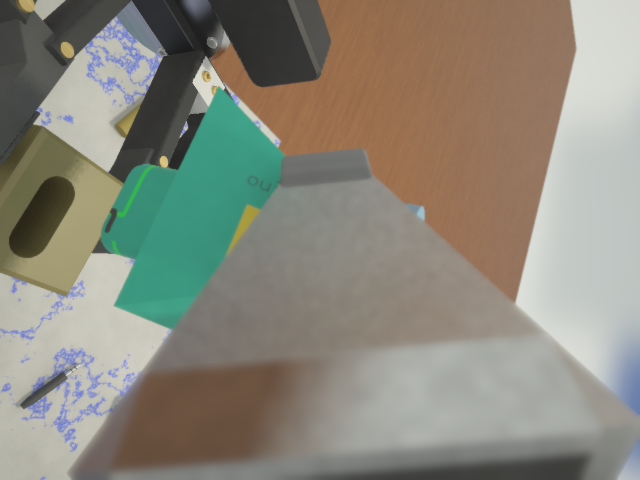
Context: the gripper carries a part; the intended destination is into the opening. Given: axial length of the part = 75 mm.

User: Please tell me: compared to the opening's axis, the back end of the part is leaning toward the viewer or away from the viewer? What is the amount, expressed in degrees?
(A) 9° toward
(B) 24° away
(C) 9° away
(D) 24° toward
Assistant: C
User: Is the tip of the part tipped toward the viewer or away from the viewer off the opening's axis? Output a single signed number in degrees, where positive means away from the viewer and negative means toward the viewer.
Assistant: -9
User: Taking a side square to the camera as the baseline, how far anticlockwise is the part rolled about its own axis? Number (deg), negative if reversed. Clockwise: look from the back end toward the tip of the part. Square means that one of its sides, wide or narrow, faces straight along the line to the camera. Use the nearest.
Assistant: -17
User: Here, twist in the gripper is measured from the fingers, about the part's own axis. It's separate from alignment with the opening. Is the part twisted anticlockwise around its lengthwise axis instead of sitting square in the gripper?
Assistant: Yes
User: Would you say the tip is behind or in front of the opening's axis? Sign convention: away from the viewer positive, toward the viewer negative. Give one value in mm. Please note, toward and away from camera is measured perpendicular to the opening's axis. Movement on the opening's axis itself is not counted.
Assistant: 1
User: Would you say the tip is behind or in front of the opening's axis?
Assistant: Behind
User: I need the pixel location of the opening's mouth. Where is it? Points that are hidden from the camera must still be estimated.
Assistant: (43, 216)
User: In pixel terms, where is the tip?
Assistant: (128, 207)
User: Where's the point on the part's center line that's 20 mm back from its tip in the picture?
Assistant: (191, 222)
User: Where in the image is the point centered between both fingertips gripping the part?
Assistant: (332, 241)
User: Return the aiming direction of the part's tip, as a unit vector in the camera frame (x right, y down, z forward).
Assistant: [-0.93, -0.21, 0.31]
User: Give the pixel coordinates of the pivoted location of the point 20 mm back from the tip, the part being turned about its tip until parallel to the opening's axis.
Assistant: (182, 222)
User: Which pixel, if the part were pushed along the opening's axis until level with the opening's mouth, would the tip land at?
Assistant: (59, 187)
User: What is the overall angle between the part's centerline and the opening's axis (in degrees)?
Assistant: 9
